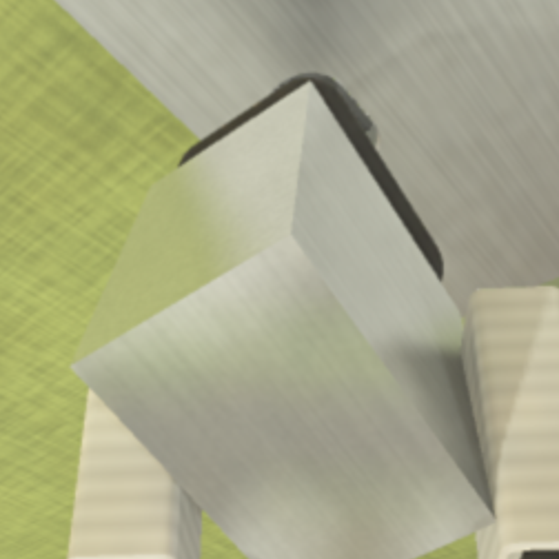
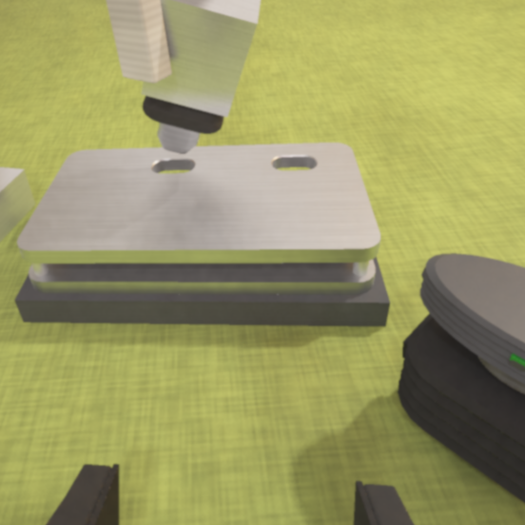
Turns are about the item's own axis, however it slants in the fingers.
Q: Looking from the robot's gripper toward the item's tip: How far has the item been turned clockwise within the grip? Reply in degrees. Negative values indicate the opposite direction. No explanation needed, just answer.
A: -31
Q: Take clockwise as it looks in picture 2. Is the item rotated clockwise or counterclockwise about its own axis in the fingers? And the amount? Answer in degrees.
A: counterclockwise, 31°
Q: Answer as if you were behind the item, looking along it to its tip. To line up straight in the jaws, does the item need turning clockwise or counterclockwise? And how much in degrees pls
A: clockwise, 31°
